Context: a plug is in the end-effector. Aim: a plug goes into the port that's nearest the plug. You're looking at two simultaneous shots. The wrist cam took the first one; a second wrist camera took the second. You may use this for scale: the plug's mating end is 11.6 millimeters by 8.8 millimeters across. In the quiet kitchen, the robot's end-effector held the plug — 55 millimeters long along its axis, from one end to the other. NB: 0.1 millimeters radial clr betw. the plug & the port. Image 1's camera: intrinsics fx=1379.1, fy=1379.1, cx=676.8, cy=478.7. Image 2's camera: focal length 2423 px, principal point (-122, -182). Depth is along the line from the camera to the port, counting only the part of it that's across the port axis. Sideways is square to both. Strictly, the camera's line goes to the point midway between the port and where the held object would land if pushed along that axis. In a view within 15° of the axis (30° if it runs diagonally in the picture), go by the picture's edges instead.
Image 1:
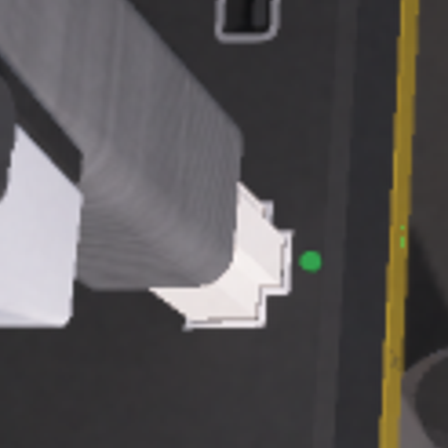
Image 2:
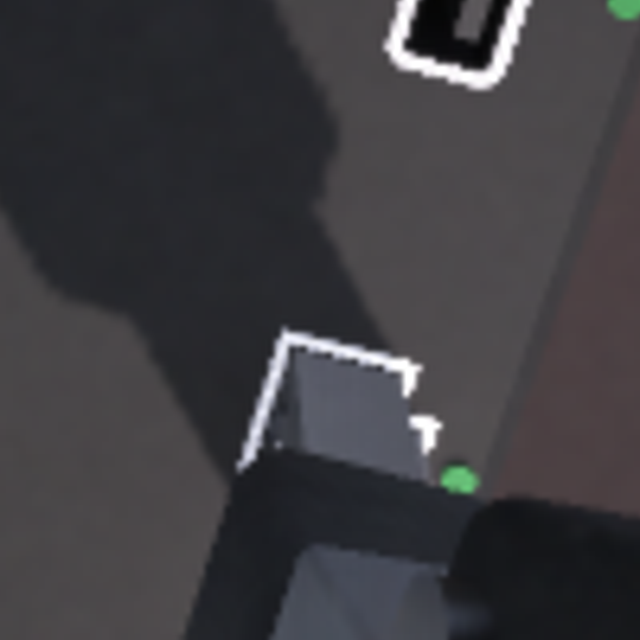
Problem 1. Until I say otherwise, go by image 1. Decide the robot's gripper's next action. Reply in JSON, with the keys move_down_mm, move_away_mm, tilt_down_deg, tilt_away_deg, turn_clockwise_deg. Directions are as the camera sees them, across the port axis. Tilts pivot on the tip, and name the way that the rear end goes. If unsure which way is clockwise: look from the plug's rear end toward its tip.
{"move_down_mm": 0.0, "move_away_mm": 0.0, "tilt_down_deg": 0, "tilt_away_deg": 0, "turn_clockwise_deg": 0}
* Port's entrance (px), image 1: (229, 264)
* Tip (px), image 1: (229, 264)
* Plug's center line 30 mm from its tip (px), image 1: (73, 125)
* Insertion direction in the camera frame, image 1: [0.09, 0.21, 0.97]
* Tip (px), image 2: (320, 444)
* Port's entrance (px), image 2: (319, 442)
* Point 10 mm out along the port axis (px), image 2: (332, 539)
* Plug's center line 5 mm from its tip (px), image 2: (326, 490)
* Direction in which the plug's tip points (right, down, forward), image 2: [0.10, -0.29, 0.95]
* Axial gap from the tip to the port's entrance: 0.2 mm
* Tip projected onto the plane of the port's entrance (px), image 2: (320, 442)
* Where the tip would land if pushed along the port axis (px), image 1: (229, 264)
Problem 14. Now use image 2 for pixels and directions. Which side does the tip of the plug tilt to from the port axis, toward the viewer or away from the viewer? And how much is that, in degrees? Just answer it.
0°
